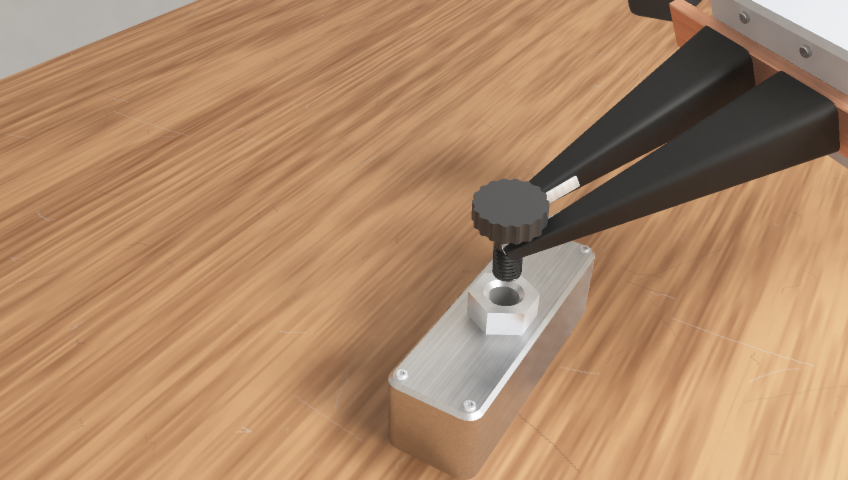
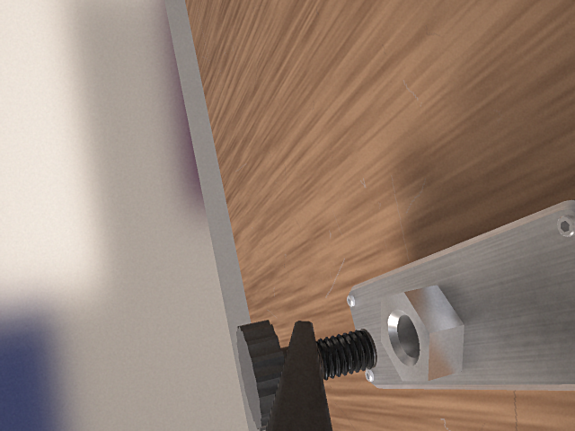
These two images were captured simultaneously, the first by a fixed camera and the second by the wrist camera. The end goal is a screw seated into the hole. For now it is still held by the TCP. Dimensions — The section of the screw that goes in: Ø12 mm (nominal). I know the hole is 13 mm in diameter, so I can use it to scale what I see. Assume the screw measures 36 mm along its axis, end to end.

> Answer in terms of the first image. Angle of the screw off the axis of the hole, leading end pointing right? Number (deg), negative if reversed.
2
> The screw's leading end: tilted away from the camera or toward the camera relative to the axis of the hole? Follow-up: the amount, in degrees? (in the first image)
6 degrees away
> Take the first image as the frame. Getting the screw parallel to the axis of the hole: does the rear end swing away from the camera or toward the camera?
away
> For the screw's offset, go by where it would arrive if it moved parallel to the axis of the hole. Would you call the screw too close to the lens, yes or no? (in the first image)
Yes
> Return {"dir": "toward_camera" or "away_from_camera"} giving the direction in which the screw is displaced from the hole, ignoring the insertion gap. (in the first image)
{"dir": "toward_camera"}
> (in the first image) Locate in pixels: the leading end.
(506, 272)
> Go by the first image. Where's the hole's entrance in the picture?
(504, 292)
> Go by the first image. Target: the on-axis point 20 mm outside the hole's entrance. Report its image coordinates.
(508, 253)
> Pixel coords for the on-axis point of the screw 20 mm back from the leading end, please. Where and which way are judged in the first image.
(508, 235)
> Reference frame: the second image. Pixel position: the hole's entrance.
(403, 337)
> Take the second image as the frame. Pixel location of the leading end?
(369, 348)
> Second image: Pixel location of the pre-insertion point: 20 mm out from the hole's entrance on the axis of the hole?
(343, 352)
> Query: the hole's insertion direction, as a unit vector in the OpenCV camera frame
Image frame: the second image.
[0.93, -0.13, 0.35]
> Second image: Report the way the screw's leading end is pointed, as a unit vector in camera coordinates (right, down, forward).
[0.96, -0.17, 0.24]
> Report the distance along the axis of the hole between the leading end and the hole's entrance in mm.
11.4 mm
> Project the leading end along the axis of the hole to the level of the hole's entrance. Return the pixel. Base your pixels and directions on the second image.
(402, 339)
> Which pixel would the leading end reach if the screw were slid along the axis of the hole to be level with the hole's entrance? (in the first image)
(504, 294)
